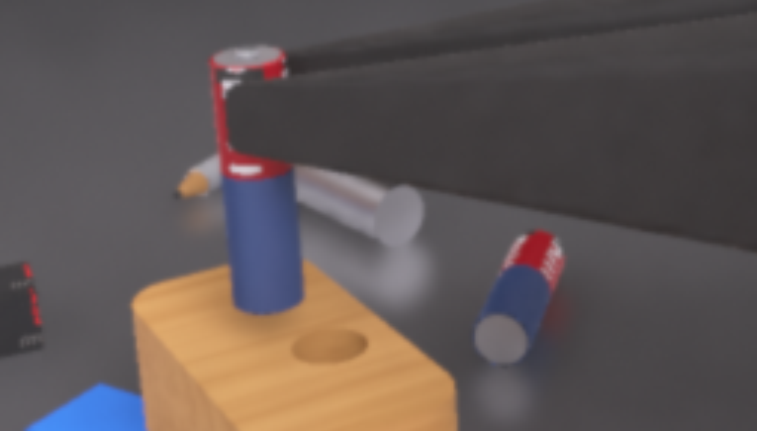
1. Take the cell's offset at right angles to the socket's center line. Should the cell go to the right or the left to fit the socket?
It should go to the right.

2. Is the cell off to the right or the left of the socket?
It's off to the left.

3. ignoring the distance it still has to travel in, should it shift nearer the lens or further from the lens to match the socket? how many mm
nearer the lens, 7.8 mm
